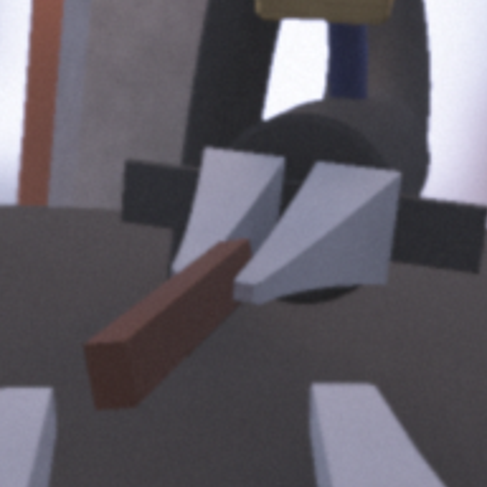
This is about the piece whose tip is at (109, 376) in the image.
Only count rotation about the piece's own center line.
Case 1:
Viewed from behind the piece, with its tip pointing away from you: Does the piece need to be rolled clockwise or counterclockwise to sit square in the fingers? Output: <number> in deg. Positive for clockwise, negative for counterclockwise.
-14.8
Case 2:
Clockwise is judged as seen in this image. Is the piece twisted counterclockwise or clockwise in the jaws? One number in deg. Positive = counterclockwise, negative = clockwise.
+14.8
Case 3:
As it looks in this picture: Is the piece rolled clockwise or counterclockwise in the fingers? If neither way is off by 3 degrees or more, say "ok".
counterclockwise
